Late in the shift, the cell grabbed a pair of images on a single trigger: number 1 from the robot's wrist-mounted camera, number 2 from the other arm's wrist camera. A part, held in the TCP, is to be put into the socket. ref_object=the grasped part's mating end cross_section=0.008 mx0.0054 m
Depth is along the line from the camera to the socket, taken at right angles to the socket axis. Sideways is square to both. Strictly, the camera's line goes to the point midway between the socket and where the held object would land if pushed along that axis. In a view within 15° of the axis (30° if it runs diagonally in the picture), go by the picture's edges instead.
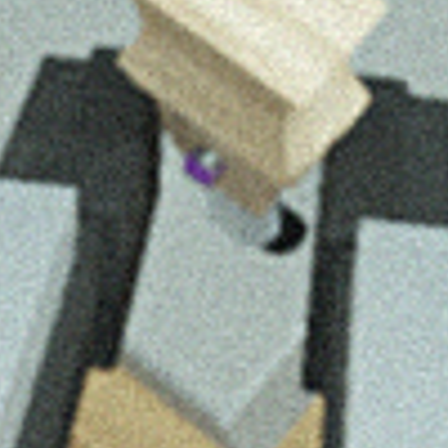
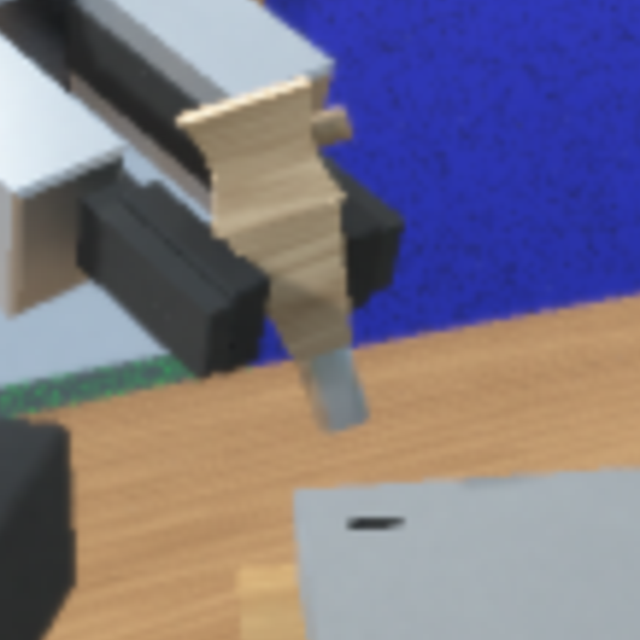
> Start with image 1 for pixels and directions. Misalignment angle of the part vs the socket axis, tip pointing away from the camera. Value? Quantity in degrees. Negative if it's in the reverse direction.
12

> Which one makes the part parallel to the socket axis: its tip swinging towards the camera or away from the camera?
towards

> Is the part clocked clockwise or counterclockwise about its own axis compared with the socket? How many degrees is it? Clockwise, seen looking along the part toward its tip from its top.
counterclockwise, 3°

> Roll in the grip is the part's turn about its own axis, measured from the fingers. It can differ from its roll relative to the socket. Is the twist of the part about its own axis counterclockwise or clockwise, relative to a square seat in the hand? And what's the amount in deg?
clockwise, 32°

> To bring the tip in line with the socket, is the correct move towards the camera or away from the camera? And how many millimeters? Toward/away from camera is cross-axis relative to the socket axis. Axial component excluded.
away, 5.0 mm

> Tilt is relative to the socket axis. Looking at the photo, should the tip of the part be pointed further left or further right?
It should be pointed further right.

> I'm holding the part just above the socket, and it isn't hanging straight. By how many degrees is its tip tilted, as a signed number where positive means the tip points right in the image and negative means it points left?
-9°
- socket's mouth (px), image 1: (273, 226)
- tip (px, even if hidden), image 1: (241, 214)
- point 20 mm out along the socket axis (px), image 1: (233, 133)
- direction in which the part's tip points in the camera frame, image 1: [-0.05, 0.39, 0.92]
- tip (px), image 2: (344, 424)
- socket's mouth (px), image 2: (374, 523)
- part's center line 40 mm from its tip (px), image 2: (261, 158)
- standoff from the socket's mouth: 13.6 mm
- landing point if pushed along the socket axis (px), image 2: (349, 515)
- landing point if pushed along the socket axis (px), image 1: (267, 273)

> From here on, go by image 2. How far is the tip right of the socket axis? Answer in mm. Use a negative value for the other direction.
-3.6
